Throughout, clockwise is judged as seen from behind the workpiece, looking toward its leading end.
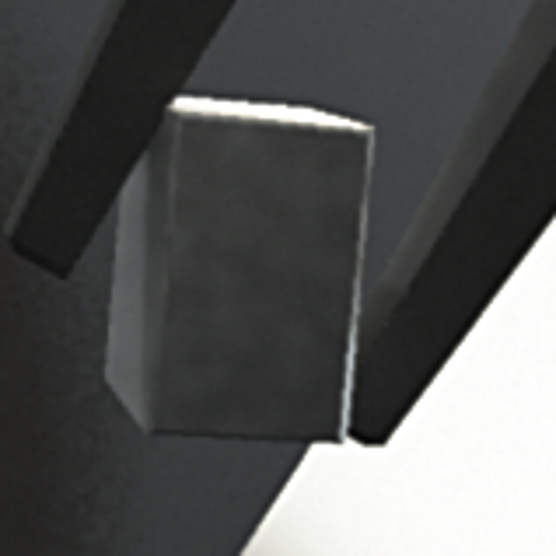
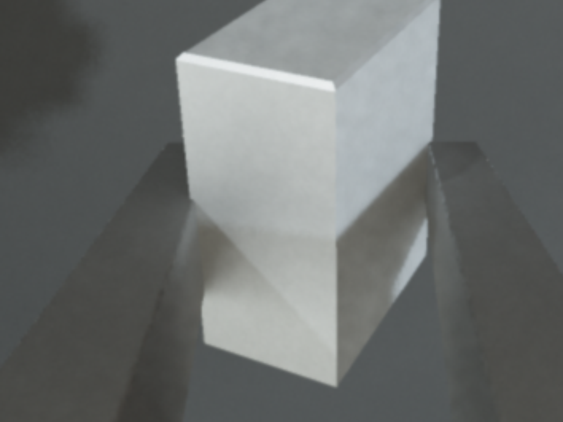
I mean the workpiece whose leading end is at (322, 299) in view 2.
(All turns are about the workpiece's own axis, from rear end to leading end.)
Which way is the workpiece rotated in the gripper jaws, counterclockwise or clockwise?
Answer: clockwise

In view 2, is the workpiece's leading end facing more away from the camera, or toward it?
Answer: away

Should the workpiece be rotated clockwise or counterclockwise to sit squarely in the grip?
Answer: counterclockwise
